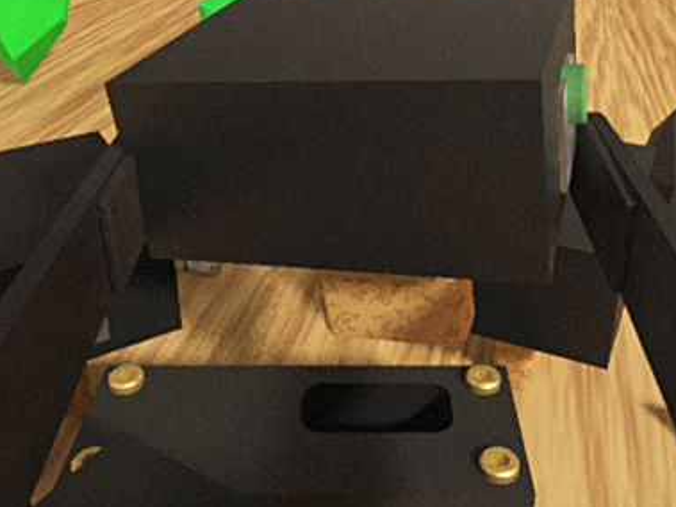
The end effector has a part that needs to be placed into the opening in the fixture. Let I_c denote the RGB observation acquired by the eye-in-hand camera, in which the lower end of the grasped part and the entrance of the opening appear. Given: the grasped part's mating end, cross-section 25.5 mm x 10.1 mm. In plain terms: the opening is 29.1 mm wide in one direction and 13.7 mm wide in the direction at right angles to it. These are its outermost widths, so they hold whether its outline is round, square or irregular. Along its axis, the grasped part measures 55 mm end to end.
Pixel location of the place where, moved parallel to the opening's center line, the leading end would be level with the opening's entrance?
[398, 427]

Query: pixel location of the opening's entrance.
[376, 406]

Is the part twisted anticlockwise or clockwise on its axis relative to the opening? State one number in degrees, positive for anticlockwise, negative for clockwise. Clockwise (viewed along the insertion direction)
-17

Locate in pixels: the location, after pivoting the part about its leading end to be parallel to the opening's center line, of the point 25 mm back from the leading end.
[402, 198]

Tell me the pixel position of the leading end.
[400, 323]

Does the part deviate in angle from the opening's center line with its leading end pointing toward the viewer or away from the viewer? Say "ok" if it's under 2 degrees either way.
ok

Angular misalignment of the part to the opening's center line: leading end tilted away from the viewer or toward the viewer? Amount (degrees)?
0 degrees

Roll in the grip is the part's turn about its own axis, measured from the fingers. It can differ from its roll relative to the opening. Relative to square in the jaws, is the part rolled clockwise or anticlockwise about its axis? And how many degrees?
clockwise, 17 degrees

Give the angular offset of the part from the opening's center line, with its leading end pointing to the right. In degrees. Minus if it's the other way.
7

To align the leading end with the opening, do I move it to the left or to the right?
left

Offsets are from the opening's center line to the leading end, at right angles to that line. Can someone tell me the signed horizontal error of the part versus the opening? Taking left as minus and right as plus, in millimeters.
+4.1 mm

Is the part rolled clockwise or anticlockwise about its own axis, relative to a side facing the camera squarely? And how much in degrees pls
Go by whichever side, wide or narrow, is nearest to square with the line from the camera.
clockwise, 20 degrees

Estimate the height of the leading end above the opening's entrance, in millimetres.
23.7 mm

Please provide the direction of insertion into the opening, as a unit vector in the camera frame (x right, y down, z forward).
[0.00, 0.91, 0.42]

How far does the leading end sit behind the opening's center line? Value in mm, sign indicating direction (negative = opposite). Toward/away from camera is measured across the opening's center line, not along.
-5.3

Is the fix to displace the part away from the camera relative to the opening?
Yes
